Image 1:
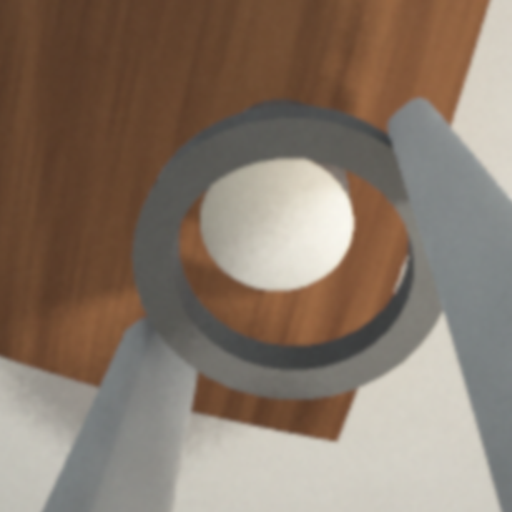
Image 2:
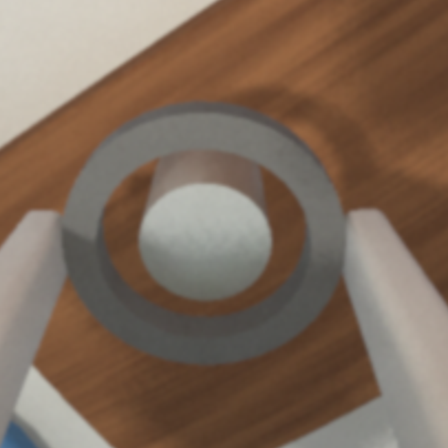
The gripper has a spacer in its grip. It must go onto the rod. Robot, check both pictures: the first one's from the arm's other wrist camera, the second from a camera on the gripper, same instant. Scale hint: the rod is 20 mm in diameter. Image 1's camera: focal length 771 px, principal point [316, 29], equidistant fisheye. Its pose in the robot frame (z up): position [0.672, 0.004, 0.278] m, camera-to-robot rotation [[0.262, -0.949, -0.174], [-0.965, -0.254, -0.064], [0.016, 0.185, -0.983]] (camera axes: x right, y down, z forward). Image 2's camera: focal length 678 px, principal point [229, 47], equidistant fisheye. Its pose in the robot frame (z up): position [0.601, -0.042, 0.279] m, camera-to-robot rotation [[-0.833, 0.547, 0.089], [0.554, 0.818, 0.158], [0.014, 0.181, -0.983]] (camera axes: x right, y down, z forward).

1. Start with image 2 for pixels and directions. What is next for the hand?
It's lined up and straight, so push it straight on.
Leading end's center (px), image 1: [293, 250]
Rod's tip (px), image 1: [276, 224]
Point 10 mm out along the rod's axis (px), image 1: [273, 260]
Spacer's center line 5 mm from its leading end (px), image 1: [292, 268]
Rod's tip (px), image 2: [205, 244]
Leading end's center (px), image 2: [204, 231]
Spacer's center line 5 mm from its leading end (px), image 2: [203, 247]
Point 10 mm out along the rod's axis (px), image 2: [203, 277]
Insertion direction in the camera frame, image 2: [-0.01, -0.18, 0.98]
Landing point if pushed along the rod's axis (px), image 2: [204, 224]
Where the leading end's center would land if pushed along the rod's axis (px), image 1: [293, 242]
